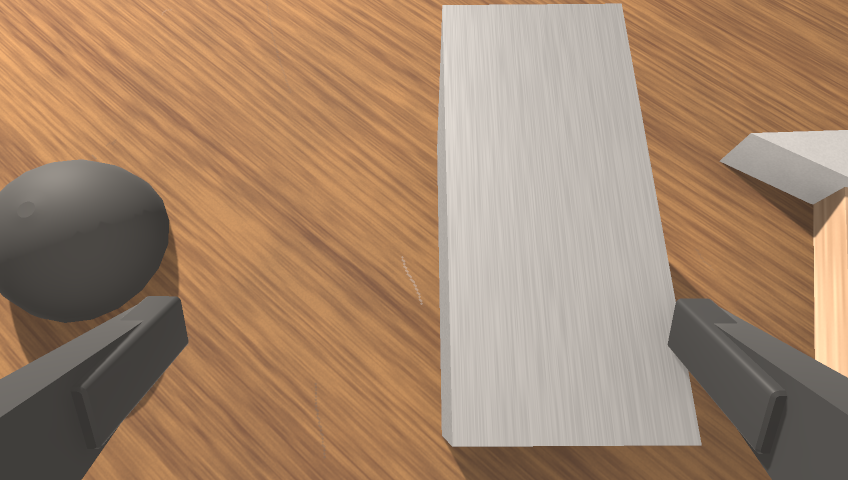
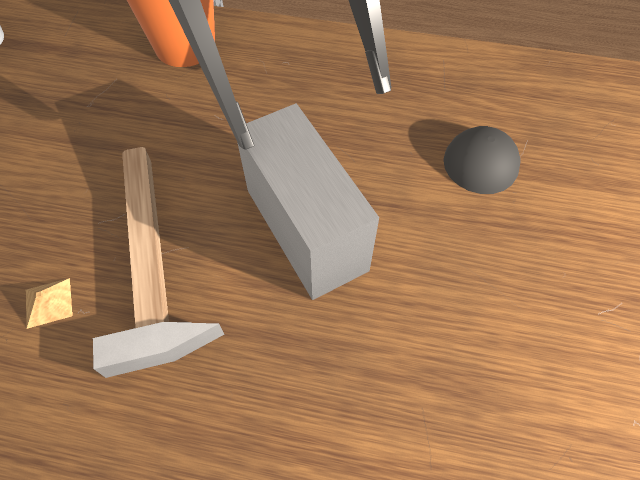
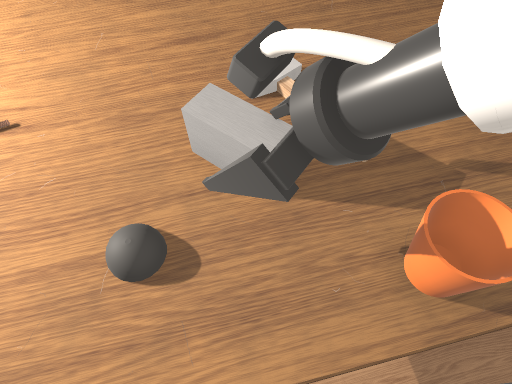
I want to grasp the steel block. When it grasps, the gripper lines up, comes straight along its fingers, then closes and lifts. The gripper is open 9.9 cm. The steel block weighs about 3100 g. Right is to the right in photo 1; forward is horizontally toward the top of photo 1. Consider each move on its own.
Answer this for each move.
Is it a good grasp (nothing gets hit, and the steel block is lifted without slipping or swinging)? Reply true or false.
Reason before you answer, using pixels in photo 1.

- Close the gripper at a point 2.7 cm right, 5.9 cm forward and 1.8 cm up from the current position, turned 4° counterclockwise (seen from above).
Open fingertips: [318, 39] and [786, 13]
Their height above the table: 9.7 cm
Way in: clear.
Between the pads: nothing. They close 2.5 cm short of it.
Answer: false

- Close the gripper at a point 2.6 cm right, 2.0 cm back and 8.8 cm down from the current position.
Open fingertips: [362, 421] and [639, 422]
Their height above the table: -1.0 cm
Way in: a finger hits the table at [353, 467].
Answer: false
